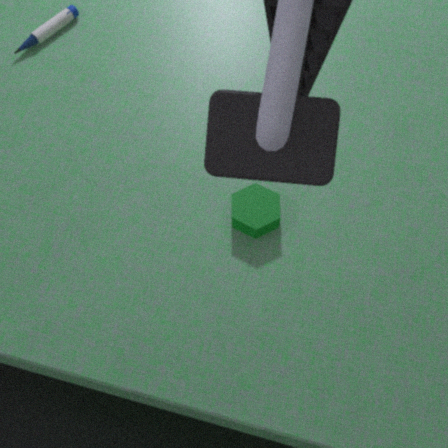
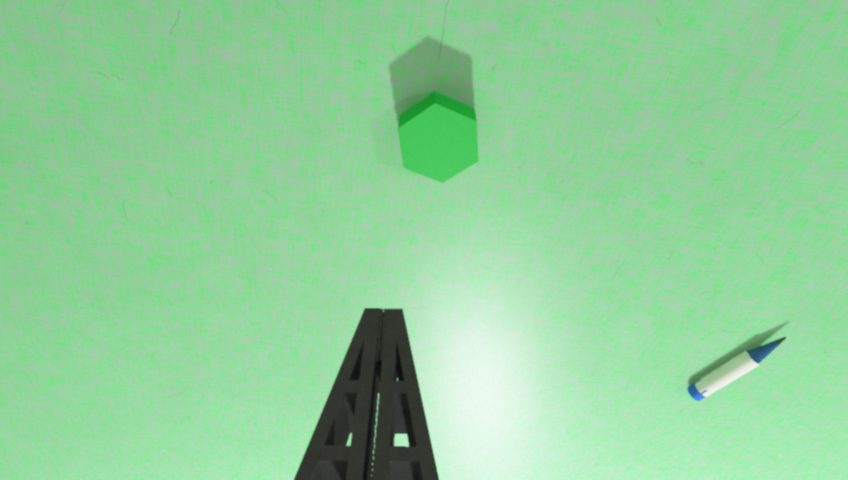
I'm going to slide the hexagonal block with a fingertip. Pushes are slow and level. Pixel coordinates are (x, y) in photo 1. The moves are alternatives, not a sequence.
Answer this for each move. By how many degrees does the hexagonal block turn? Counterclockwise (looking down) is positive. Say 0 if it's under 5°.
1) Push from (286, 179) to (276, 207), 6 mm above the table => -22
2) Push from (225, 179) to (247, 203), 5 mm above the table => 0
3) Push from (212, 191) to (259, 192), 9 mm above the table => -22
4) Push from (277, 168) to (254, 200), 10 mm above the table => 22
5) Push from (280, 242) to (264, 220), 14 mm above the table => 0
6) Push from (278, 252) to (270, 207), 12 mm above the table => 36
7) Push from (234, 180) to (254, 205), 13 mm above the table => 0
